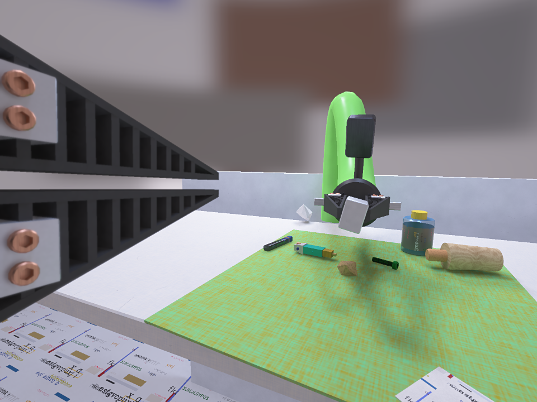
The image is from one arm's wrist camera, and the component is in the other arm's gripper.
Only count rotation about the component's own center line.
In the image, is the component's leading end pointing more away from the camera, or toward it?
toward
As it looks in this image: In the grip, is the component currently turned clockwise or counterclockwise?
clockwise
